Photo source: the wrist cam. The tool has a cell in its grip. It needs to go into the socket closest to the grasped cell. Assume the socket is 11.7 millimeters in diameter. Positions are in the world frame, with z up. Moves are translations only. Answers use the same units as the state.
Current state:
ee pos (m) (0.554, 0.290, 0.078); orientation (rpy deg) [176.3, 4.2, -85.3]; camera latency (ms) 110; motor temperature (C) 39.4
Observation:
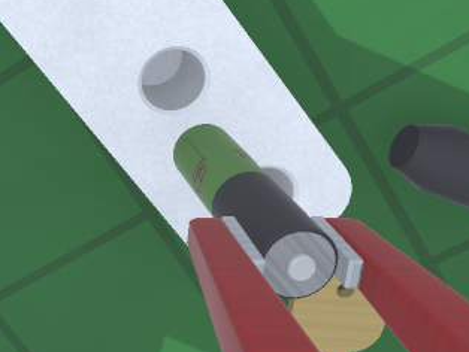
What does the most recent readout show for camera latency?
110 ms
